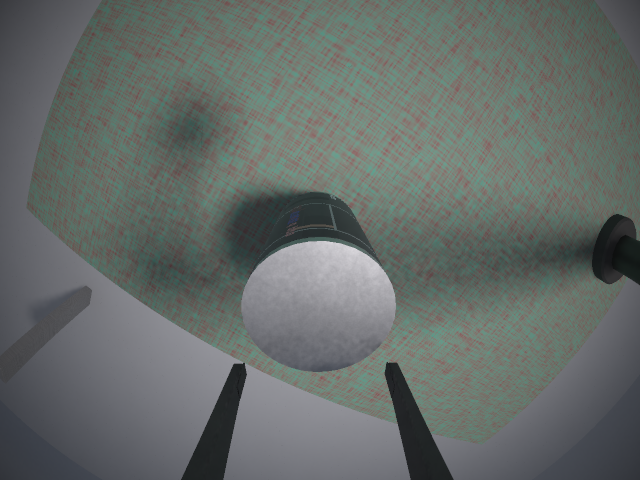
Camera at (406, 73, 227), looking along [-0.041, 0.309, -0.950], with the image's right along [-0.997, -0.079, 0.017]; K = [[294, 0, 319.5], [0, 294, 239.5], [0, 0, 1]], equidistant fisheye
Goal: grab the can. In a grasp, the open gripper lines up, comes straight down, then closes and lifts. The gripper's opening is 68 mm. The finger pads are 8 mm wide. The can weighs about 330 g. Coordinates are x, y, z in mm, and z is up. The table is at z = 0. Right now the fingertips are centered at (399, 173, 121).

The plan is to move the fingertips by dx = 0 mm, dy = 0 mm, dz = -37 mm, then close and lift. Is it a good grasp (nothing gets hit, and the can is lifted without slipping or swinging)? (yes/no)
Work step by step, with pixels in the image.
Open fingertips: (257, 325) and (372, 325)
Their height above the table: 84 mm
Way in: clear.
The fingers overlap it by 38 mm from their tips.
They meet a corner or a slope.
That's too steep for friction to hold.
Answer: no
